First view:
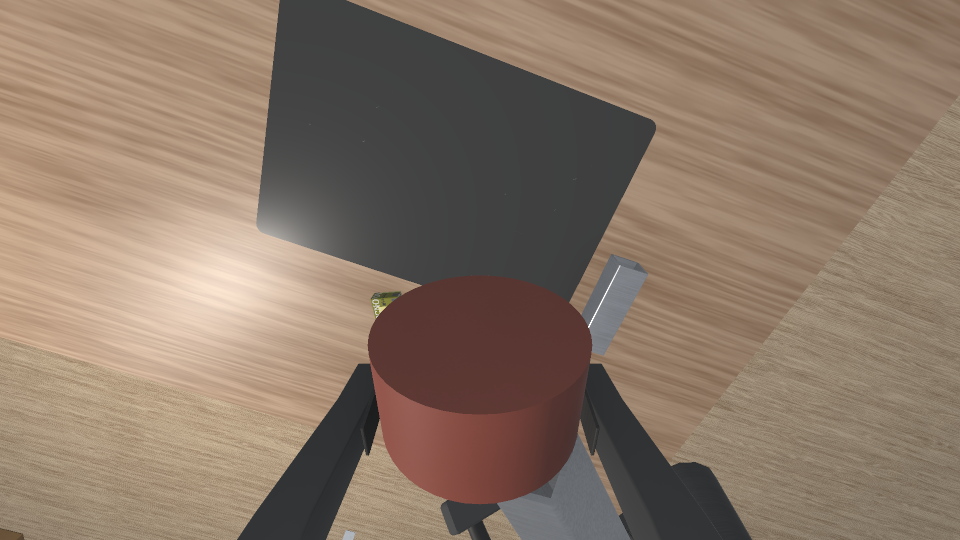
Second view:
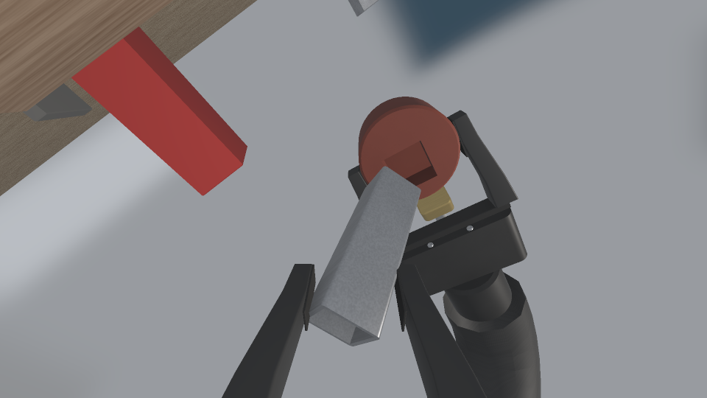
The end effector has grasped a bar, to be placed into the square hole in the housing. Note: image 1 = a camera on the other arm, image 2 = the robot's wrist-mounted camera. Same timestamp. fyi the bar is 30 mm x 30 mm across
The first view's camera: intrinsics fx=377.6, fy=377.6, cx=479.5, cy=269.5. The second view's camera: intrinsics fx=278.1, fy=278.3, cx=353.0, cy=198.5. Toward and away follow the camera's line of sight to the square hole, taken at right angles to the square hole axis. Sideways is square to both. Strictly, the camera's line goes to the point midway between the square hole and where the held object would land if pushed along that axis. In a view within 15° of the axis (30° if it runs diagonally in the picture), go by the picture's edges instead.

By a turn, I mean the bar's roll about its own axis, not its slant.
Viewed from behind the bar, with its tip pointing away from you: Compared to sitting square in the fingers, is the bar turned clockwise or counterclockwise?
clockwise
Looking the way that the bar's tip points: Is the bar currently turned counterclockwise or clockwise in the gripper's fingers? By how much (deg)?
clockwise, 27 deg
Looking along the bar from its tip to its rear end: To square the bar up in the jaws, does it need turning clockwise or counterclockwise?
clockwise
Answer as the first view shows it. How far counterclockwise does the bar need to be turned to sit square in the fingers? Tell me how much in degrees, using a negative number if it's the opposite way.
-27
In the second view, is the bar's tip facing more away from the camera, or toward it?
away
